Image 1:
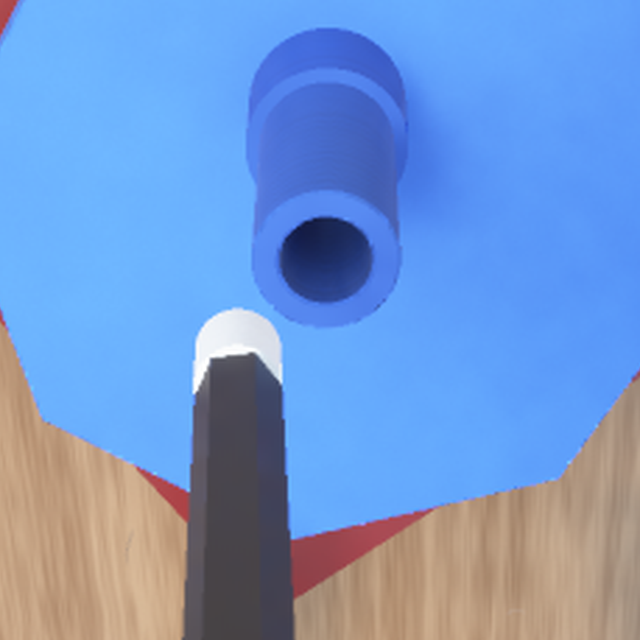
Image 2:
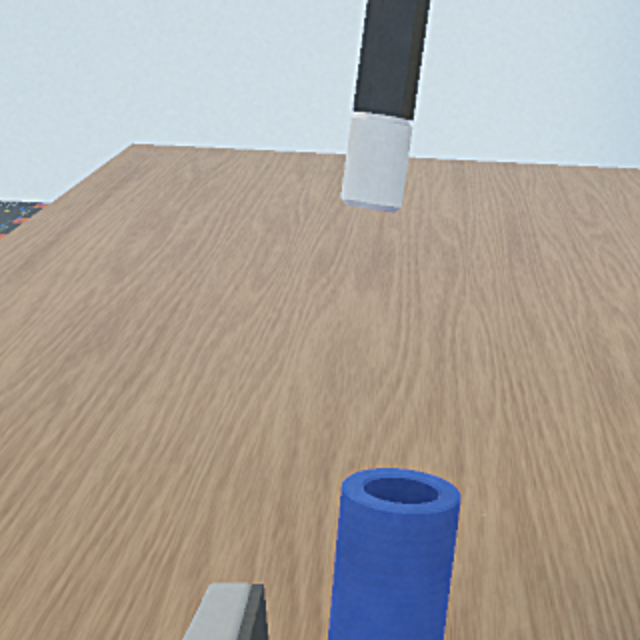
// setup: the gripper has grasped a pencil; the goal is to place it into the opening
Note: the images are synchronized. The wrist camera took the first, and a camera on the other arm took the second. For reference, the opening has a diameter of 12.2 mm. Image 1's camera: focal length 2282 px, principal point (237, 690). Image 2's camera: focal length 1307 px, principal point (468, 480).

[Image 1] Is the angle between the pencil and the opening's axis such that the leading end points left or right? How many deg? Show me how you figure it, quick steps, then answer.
Leading end at (238, 347)
50 mm back along its center line: (238, 524)
If it were straight, that would be at (219, 587)
The difference has a component of 16.5 px right
At about 10.58 px/mm, that's 16.5 / 10.58 = 1.6 mm
Its rear end leans asin(1.6 / 50) = 2° that way, so its leading end points left
=> left, 2°

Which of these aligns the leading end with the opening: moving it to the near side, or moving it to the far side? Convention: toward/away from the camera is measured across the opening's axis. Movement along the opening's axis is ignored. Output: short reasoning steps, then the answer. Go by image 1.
Image 1: leading end at (238, 347), opening at (325, 262)
Image 2: leading end at (370, 208), opening at (401, 488)
Let g be the gap along the axis, d the offset away from image 1's camera, and s the offset to the right in image 1
s ≈ -10.2 mm
In image 1 it looks 9.5 mm out along the axis: 0.42 g + 0.91 d + 0.04 s = 9.5
In image 2 it looks 43.3 mm out along the axis: 0.93 g - 0.36 d - 0.02 s = 43.3
Solving: g = 42.9 mm, d = -8.9 mm
=> far side

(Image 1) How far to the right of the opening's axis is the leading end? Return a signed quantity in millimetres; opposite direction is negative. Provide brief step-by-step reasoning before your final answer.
Leading end at (238, 347), opening at (325, 262)
Gap along the axis ≈ 42.7 mm
Pushed straight in, it lands at (249, 195)
Its miss has a component of 78.9 px left
Scale that way ≈ 7.72 px/mm
Offset = 78.9 / 7.72 = 10.2 mm
=> -10.2

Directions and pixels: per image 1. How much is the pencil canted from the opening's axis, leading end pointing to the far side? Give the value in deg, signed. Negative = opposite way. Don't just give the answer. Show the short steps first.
Leading end at (238, 347)
50 mm back along its center line: (238, 524)
If it were straight, that would be at (219, 587)
The difference has a component of 60.8 px to the near side
At about 8.97 px/mm, that's 60.8 / 8.97 = 6.8 mm
Its rear end leans asin(6.8 / 50) = 8° that way, so its leading end points to the far side
=> 8
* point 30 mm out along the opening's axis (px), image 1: (325, 368)
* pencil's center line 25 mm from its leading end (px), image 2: (392, 44)
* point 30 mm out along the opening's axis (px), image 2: (421, 308)
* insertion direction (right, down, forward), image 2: [-0.12, 0.93, 0.34]
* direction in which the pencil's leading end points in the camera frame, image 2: [-0.15, 0.96, 0.21]
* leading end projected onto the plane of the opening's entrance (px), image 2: (347, 462)

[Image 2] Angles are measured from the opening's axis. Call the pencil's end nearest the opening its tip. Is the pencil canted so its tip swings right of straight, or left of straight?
Left

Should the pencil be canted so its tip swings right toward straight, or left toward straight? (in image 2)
Right
